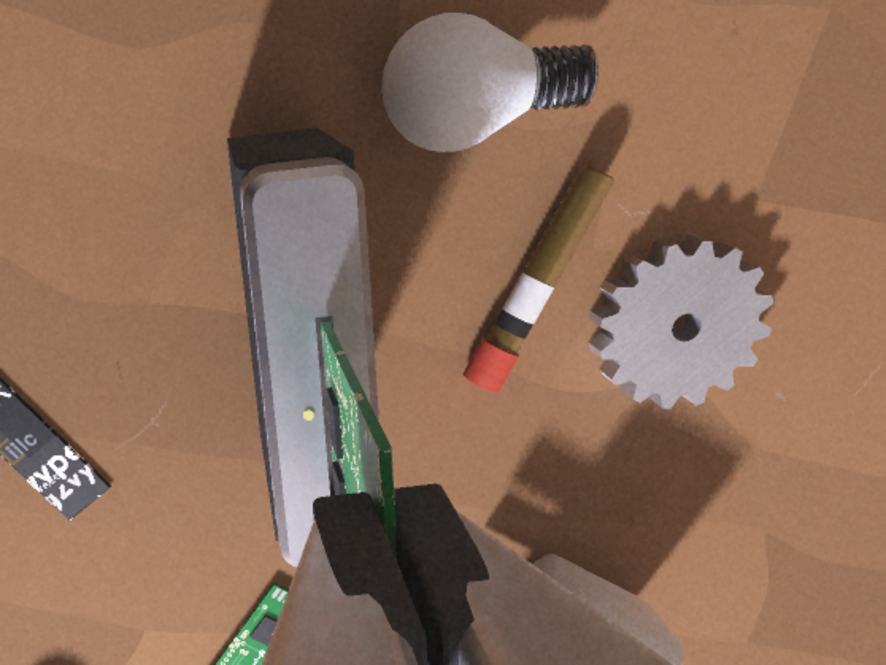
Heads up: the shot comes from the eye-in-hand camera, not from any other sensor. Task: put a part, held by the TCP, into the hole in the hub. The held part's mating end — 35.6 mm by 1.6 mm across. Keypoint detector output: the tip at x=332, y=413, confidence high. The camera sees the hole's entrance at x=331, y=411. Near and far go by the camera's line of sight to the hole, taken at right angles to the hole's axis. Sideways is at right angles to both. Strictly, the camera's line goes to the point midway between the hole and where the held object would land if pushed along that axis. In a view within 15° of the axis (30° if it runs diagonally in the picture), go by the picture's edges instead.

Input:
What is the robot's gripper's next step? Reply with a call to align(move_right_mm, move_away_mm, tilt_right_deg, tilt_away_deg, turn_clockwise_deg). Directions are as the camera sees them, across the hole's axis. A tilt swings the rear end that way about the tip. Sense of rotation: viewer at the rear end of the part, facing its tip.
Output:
align(0.0, 0.2, 0, 0, 0)
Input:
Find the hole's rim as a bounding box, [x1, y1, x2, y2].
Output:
[315, 315, 346, 500]
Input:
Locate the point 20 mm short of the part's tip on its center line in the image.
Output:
x=349, y=458
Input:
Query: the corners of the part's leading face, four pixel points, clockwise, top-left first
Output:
x=320, y=322, x=329, y=321, x=343, y=498, x=335, y=499
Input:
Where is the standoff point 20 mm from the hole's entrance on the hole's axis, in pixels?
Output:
x=347, y=456
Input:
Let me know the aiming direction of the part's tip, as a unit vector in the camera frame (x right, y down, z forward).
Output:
[-0.05, -0.34, 0.94]
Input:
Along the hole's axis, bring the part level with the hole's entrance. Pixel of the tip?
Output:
x=331, y=410
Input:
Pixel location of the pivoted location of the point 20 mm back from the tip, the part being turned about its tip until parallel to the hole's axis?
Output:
x=348, y=459
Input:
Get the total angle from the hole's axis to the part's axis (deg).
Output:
0
